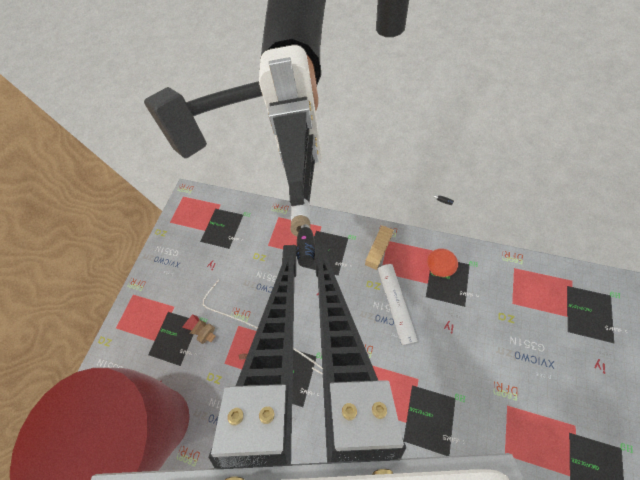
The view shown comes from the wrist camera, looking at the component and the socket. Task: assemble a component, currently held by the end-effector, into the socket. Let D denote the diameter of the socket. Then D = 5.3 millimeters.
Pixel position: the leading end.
[305, 227]

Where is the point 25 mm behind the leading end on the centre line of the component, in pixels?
[305, 255]

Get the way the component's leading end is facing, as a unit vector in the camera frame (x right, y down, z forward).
[-0.05, -0.61, 0.79]

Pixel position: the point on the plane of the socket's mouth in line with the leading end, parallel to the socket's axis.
[305, 222]

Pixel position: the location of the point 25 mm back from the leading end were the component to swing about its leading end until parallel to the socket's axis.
[305, 255]

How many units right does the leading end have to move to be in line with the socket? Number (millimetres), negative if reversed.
-3

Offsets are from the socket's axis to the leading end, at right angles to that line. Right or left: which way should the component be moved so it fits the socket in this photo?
left

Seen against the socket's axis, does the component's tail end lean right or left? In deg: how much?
0°

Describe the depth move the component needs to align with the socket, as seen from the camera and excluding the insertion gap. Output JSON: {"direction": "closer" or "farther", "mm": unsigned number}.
{"direction": "farther", "mm": 5}
